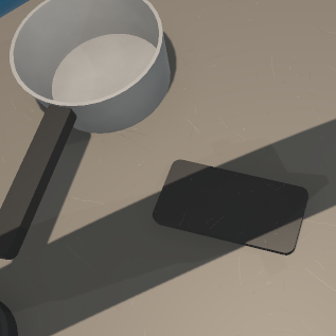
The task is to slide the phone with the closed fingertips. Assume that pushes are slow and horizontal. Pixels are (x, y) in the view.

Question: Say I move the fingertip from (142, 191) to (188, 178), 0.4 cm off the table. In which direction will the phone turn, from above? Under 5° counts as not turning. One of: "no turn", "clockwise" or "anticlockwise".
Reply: clockwise
